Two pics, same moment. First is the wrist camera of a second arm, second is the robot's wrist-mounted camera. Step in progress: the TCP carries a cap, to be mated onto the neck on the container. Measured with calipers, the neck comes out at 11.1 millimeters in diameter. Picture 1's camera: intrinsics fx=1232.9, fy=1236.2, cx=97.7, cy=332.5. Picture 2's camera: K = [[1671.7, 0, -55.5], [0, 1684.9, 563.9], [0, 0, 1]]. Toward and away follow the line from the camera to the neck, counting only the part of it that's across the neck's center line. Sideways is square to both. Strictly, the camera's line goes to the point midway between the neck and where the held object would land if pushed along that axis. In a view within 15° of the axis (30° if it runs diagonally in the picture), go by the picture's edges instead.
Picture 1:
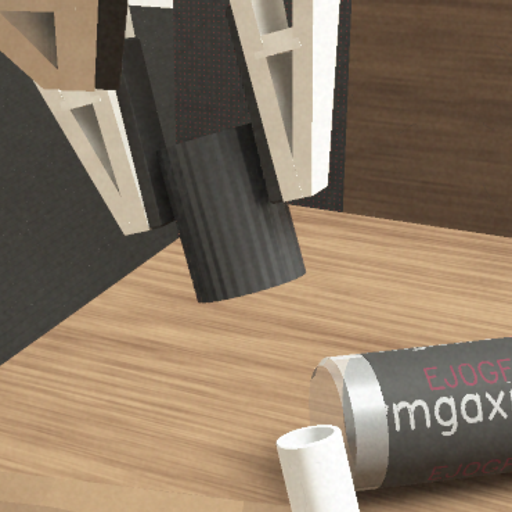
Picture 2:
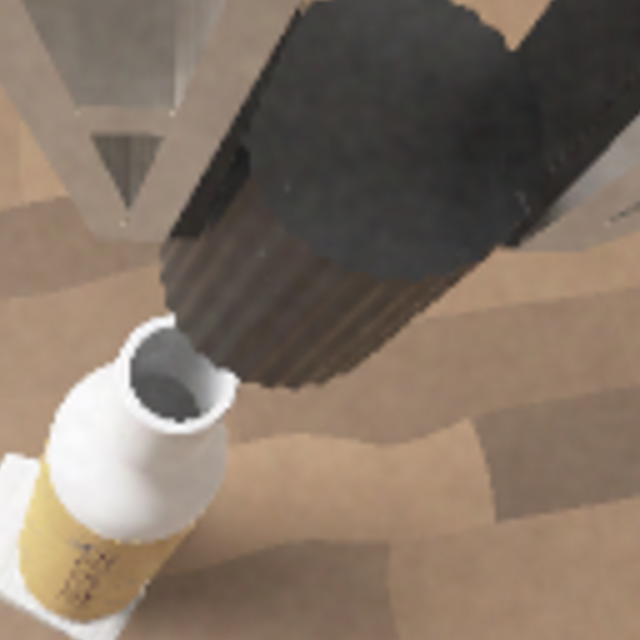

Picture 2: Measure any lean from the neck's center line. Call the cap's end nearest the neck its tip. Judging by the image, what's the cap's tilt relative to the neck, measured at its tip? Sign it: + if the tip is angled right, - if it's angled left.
-3°
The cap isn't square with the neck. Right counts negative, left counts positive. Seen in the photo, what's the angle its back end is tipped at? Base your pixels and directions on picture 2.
-3°
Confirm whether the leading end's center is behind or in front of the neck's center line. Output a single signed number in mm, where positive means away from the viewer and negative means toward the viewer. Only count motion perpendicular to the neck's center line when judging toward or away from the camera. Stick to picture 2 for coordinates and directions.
1.8
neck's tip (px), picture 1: [307, 435]
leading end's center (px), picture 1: [251, 287]
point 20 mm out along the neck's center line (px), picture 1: [281, 322]
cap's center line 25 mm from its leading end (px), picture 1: [211, 140]
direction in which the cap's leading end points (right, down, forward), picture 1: [0.28, 0.95, 0.11]
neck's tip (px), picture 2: [178, 373]
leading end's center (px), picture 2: [281, 268]
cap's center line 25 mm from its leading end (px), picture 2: [390, 136]
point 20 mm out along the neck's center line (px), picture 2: [217, 299]
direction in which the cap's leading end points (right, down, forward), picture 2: [-0.06, 0.14, 0.99]
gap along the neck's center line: 26.7 mm
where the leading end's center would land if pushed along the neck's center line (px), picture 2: [217, 373]
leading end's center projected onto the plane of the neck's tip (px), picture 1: [287, 438]
